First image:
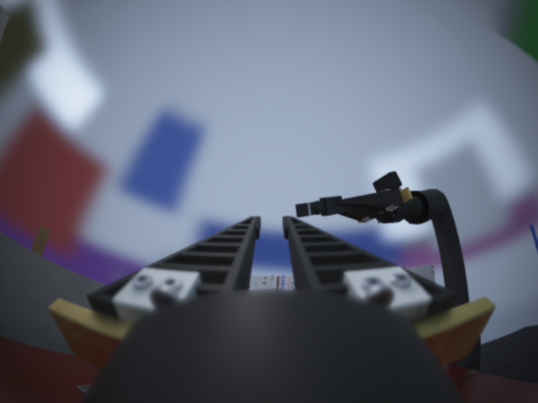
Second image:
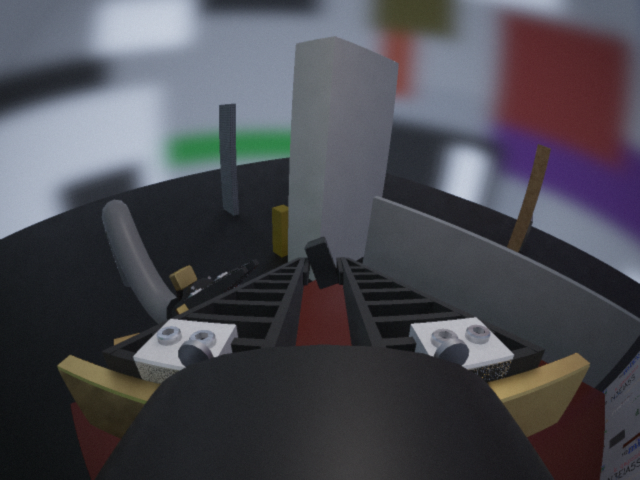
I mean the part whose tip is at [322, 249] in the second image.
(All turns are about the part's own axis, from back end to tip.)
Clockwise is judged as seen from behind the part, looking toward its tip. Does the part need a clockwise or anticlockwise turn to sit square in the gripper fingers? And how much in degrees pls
Clockwise, 19.4°

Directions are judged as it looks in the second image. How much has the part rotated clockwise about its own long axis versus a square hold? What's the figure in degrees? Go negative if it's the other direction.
-19.4
